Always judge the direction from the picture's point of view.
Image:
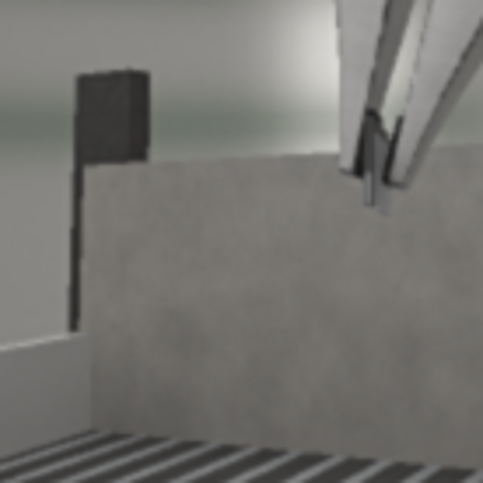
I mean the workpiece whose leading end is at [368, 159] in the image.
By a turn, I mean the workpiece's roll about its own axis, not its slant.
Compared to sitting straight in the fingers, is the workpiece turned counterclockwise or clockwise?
counterclockwise

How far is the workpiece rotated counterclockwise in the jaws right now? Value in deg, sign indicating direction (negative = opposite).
15
